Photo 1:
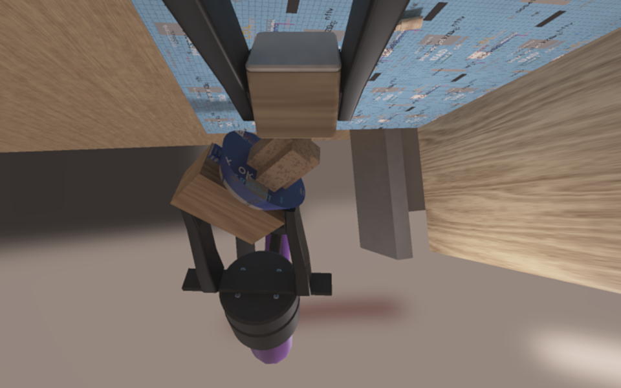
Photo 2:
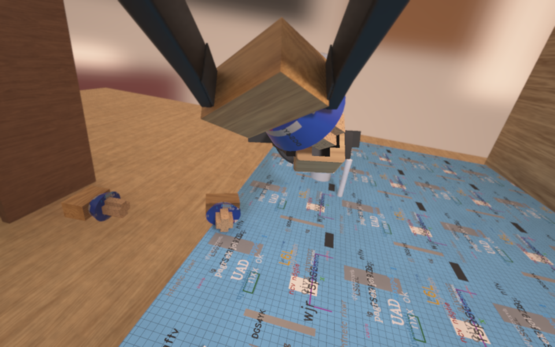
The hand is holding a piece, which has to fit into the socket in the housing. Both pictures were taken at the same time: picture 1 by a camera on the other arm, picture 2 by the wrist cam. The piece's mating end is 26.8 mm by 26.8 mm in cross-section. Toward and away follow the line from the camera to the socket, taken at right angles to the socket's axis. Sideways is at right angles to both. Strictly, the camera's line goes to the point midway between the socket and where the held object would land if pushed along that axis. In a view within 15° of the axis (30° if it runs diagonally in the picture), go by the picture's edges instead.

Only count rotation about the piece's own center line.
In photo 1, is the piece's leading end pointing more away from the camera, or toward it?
Toward
